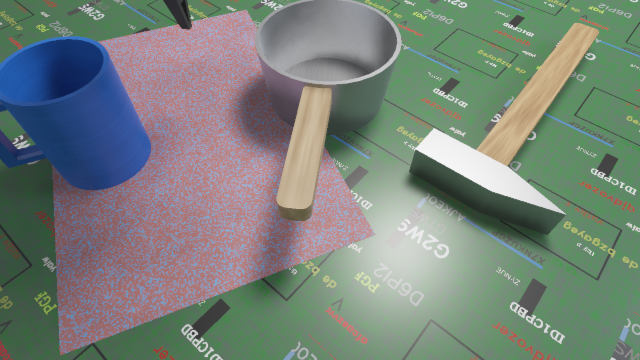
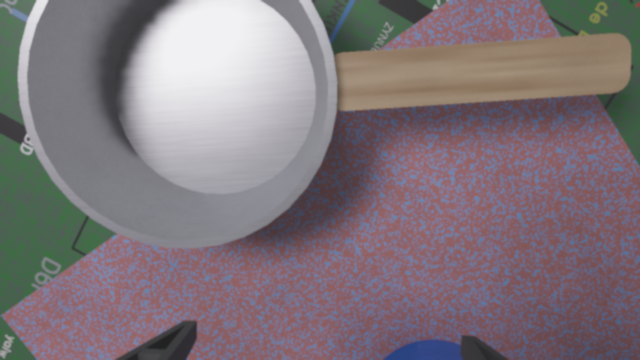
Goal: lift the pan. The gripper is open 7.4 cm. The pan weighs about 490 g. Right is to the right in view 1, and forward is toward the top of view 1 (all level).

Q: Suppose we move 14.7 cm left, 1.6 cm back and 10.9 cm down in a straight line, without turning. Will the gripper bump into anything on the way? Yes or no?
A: Yes
